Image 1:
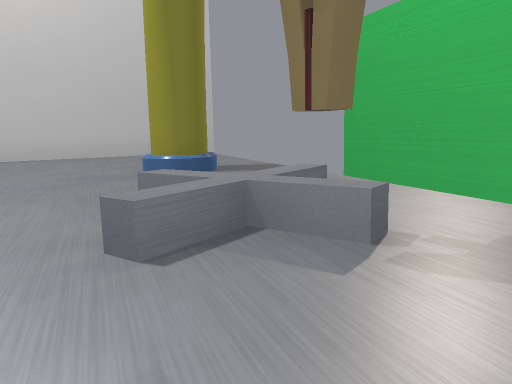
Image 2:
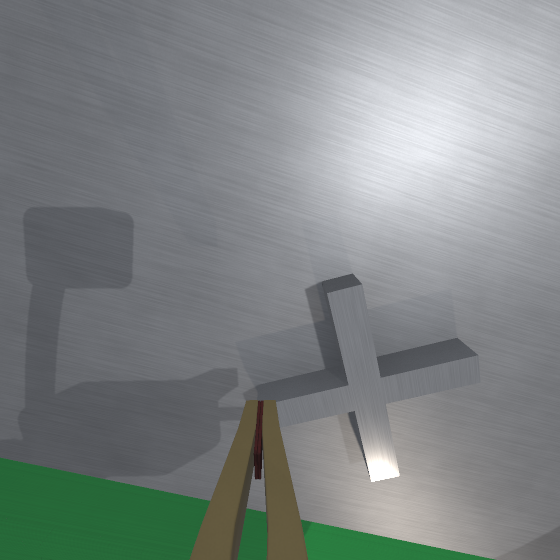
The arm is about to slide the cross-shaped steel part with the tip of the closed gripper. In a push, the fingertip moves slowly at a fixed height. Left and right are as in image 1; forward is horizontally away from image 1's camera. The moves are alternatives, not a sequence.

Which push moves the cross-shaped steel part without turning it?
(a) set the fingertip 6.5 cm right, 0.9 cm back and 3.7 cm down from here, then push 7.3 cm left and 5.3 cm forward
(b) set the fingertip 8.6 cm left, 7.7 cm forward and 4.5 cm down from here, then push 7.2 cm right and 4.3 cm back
(a)

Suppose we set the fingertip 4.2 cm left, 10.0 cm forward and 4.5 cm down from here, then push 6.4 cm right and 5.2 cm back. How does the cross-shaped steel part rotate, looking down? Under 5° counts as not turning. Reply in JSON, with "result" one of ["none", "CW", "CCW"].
{"result": "CW"}

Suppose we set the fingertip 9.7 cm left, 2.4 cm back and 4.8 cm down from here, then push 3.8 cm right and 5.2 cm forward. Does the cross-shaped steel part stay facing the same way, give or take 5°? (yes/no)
yes

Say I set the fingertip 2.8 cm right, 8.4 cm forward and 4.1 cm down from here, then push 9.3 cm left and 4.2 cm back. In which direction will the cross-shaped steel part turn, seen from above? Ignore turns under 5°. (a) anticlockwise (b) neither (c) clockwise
c

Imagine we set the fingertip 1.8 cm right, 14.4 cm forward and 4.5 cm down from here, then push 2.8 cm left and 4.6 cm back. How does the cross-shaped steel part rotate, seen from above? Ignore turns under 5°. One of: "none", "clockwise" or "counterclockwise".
none

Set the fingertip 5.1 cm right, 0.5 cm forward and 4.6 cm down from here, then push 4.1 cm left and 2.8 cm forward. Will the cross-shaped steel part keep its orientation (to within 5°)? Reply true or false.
true

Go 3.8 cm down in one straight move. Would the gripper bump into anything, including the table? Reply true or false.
false

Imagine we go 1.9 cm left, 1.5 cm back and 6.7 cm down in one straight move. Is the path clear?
No

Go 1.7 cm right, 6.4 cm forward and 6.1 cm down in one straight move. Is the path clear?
No
